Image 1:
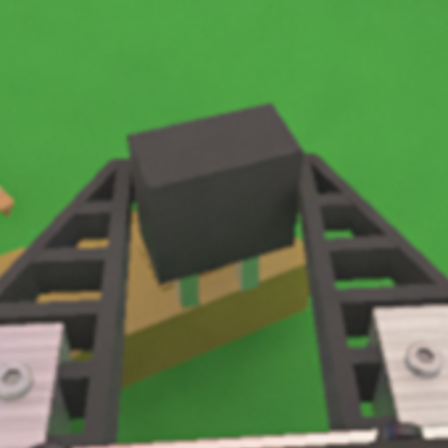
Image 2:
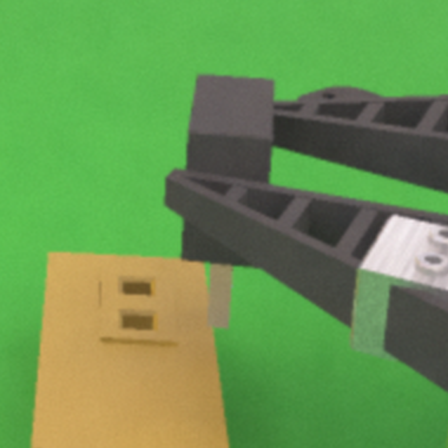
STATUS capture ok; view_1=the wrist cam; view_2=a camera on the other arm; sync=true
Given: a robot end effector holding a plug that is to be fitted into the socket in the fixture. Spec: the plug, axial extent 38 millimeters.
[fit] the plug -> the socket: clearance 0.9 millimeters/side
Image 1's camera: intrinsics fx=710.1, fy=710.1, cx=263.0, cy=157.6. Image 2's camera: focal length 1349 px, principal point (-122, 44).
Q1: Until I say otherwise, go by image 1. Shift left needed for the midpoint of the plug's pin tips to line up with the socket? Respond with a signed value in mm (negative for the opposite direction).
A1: 2.5

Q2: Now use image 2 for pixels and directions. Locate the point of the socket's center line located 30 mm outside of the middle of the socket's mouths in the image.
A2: (143, 148)

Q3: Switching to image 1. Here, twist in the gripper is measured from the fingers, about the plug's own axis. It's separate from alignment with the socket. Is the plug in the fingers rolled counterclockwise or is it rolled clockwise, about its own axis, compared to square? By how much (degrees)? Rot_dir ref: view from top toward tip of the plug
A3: 18 degrees counterclockwise

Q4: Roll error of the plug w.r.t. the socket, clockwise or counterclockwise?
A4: Clockwise

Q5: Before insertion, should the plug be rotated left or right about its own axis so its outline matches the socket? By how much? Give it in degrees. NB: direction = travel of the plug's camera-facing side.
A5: 7 degrees right

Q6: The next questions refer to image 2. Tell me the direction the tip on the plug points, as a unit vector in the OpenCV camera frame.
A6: [0.03, 0.93, 0.35]

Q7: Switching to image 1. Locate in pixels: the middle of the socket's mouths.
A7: (205, 245)

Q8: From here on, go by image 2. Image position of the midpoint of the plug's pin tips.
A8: (219, 303)

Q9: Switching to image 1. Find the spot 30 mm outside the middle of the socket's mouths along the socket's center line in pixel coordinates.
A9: (205, 135)

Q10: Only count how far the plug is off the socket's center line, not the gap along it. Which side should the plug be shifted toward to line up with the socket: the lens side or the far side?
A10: the far side

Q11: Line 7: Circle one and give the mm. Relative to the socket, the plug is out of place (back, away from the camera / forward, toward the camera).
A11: Forward, toward the camera, 14.3 mm

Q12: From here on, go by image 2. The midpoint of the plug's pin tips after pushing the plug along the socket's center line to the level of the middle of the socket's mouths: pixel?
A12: (218, 318)

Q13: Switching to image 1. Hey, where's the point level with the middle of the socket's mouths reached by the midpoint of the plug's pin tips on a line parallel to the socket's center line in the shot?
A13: (217, 300)

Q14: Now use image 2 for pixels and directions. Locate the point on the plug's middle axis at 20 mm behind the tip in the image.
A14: (226, 201)

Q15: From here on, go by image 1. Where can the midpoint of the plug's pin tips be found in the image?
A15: (217, 290)

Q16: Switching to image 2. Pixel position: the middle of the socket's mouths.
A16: (137, 302)

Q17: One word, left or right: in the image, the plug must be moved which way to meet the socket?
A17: left

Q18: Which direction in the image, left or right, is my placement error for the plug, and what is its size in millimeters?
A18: Right, 14.2 mm
